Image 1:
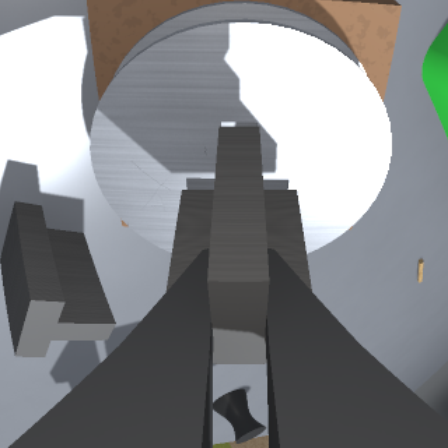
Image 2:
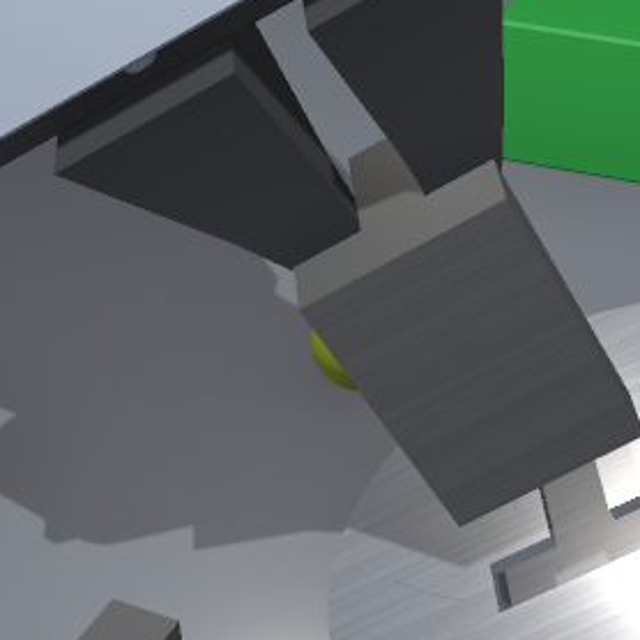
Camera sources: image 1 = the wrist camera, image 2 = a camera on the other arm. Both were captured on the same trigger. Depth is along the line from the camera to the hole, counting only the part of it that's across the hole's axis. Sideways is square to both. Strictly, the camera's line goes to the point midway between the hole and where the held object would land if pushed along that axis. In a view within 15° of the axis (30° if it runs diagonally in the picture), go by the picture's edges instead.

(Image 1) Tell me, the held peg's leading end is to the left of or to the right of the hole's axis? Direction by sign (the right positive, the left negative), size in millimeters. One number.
+0.4

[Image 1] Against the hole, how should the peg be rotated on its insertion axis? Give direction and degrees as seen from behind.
Clockwise 1.6°

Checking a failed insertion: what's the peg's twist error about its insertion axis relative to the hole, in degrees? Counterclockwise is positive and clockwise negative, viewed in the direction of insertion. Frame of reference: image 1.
1.6°

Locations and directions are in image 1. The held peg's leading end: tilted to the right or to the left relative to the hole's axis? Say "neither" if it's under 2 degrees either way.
neither

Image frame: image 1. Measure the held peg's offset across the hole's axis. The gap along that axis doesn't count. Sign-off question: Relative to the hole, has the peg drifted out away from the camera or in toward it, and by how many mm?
In toward the camera, 8.0 mm

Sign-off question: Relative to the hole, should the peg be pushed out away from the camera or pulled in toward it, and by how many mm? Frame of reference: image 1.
Out away from the camera, 8.0 mm
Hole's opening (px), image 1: (238, 166)
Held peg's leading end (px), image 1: (239, 176)
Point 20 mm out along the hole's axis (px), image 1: (238, 208)
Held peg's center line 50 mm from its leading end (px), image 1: (238, 324)
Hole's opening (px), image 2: (574, 503)
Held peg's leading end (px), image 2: (533, 419)
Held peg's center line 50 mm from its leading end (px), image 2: (392, 202)
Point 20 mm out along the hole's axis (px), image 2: (525, 427)
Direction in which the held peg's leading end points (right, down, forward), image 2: [0.44, 0.63, 0.64]
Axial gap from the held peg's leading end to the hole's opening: 14.7 mm
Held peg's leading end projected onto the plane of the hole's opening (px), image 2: (567, 473)
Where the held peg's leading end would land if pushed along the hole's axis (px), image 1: (239, 147)
